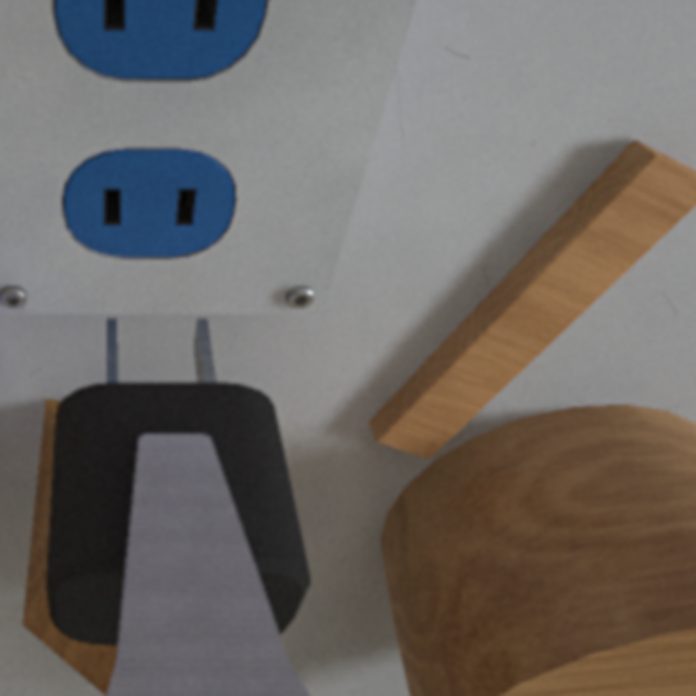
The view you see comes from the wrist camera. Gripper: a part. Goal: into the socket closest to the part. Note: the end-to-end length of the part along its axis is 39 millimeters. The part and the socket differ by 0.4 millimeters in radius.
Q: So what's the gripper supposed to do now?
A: It's lined up and straight, so guide it straight in.
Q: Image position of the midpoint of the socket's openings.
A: (148, 207)
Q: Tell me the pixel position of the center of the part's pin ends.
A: (155, 331)
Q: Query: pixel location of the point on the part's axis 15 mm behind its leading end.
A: (161, 417)
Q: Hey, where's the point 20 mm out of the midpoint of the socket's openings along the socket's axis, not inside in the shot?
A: (154, 289)
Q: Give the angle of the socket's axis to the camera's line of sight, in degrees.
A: 38°
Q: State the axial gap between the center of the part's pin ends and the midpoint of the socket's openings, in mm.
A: 28 mm
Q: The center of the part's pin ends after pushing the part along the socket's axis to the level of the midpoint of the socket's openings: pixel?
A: (147, 208)
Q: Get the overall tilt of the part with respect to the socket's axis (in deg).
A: 0°
